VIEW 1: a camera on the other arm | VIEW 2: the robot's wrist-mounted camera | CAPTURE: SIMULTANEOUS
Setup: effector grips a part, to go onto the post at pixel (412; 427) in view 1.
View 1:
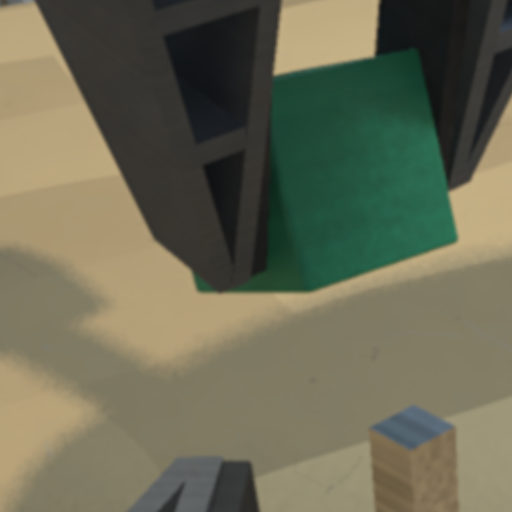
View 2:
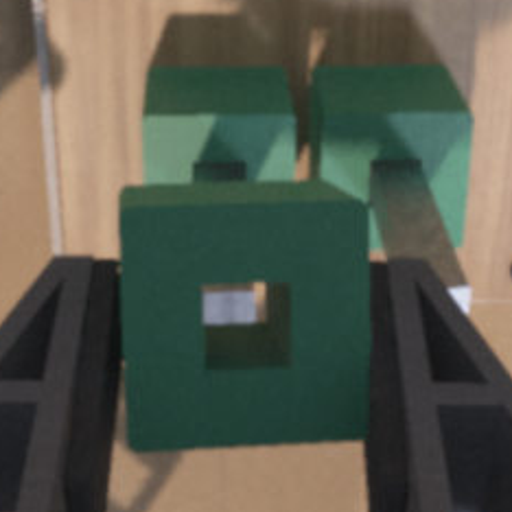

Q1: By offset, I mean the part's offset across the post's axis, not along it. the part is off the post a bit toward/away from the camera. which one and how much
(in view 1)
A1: away, 9.0 mm
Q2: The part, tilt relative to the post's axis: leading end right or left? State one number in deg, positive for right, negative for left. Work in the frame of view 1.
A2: 9
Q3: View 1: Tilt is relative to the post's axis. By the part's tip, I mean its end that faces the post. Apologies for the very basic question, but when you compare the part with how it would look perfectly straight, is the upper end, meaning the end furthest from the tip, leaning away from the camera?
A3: Yes
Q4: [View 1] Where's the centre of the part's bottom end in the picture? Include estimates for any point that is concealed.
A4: (328, 267)
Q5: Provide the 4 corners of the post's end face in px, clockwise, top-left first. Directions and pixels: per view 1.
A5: (368, 427), (414, 404), (455, 426), (410, 450)
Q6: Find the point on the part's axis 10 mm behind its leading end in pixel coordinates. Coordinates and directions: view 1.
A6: (304, 169)
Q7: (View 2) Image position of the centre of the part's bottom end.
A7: (228, 286)
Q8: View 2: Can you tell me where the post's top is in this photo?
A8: (225, 318)
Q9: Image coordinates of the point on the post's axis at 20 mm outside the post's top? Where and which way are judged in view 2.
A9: (230, 424)
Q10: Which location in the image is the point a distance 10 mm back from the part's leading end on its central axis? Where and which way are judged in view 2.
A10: (237, 306)
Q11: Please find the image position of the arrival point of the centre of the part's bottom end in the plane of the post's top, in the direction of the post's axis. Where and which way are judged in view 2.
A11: (224, 221)
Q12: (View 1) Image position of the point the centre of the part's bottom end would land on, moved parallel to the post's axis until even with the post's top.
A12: (338, 387)
